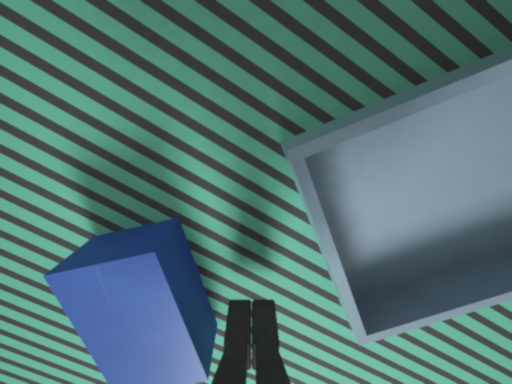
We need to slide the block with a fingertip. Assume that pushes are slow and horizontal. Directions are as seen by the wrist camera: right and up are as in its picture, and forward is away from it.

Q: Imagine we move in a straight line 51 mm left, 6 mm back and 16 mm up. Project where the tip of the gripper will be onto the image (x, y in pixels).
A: (120, 277)

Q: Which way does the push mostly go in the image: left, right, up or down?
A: left

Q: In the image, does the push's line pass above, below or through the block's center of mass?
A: Above it

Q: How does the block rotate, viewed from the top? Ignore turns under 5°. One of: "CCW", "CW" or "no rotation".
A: CCW
